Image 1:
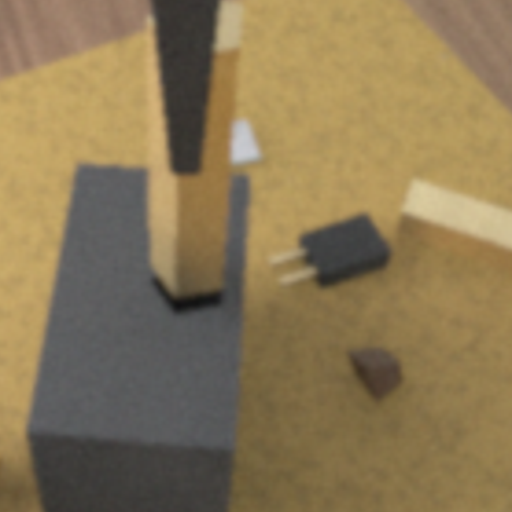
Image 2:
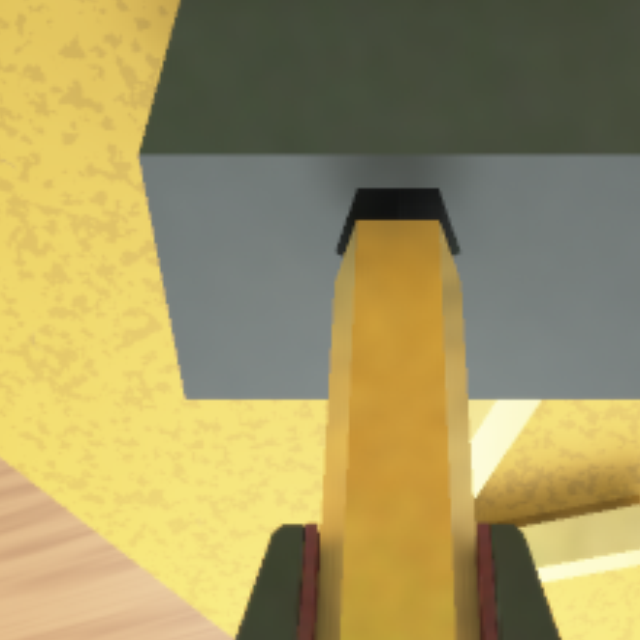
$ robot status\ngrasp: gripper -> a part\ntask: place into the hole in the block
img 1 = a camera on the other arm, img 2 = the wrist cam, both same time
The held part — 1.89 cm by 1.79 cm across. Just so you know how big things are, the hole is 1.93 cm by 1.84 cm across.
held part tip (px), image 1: (190, 266)
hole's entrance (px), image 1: (190, 283)
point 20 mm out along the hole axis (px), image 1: (191, 236)
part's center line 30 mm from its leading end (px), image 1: (193, 190)
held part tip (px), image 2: (397, 266)
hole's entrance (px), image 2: (397, 235)
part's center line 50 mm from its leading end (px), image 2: (397, 522)
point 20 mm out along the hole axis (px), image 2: (397, 319)
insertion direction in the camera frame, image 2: [0.00, -0.76, 0.65]
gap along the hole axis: 8 mm
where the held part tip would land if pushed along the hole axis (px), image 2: (397, 235)
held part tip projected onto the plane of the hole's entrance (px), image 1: (190, 283)
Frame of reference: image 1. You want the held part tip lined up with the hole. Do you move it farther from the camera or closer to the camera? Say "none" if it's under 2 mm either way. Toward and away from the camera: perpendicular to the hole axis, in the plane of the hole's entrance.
none
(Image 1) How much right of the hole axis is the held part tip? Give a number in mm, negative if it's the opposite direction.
0
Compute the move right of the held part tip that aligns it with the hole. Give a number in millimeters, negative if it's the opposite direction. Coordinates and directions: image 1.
0
